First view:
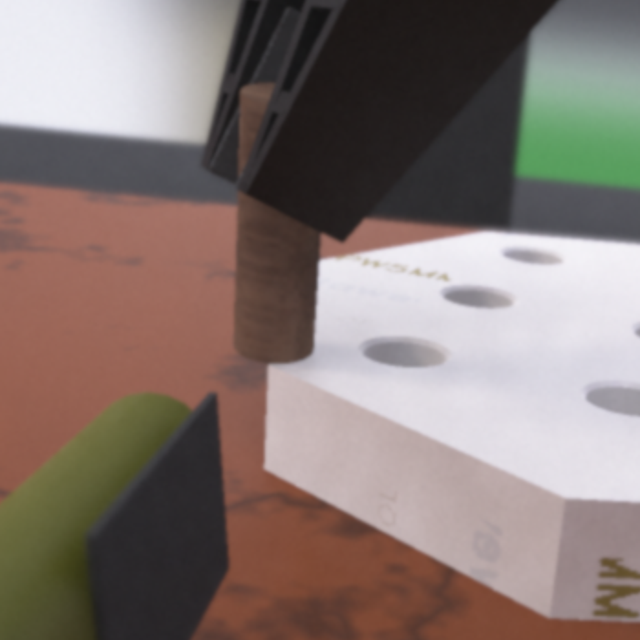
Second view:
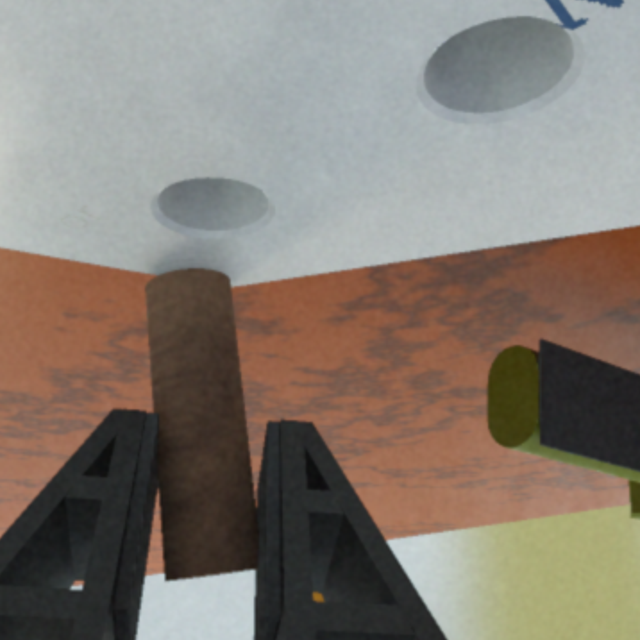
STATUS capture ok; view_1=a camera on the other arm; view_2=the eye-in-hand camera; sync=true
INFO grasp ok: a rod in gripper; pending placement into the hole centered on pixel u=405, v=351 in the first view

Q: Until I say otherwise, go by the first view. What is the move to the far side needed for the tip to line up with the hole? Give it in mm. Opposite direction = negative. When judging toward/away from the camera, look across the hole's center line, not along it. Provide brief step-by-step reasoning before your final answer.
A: The first view: tip at (273, 346), hole at (405, 351)
The second view: tip at (188, 285), hole at (213, 210)
Let g be the gap along the axis, d the offset away from the first view's camera, and s the offset to the right in the first view
s ≈ -20.2 mm
In the first view it looks -0.9 mm out along the axis: 0.94 g + 0.33 d + 0.02 s = -0.9
In the second view it looks -3.3 mm across the axis (right is positive): -0.94 d + 0.35 s = -3.3
Solving: g = 0.9 mm, d = -4.0 mm
=> 4.0

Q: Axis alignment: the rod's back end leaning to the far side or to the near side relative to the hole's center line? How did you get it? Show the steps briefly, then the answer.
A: If it were straight, the rod would be seen about 71° from end-on
It's seen about 64° from end-on
Its back end leans 71 - 64 = 7° to the near side, so its tip points to the far side
=> Near side

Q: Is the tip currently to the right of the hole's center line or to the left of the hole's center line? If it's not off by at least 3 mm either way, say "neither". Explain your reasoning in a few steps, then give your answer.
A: Tip at (273, 346), hole at (405, 351)
Gap along the axis ≈ 0.9 mm
Pushed straight in, it lands at (273, 351)
Its miss has a component of 131.4 px left
Scale that way ≈ 6.5 px/mm
Offset = 131.4 / 6.5 = 20.2 mm
=> Left

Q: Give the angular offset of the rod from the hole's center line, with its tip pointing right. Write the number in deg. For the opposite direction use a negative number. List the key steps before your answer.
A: Tip at (273, 346)
20 mm back along its center line: (279, 222)
If it were straight, that would be at (279, 217)
The difference has a component of 1.9 px right
At about 6.99 px/mm, that's 1.9 / 6.99 = 0.3 mm
Its back end leans asin(0.3 / 20) = 1° that way, so its tip points left
=> -1

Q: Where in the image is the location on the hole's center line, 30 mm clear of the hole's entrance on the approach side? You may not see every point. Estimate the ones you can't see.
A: (420, 161)

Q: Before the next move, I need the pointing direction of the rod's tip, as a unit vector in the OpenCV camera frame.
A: [-0.13, 0.88, 0.46]

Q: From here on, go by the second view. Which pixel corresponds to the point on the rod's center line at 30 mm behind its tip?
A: (207, 503)

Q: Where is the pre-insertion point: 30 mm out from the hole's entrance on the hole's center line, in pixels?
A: (208, 467)

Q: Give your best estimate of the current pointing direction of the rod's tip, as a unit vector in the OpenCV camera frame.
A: [-0.13, -0.92, 0.37]

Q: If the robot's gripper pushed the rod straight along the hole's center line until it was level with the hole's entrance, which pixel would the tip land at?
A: (188, 280)
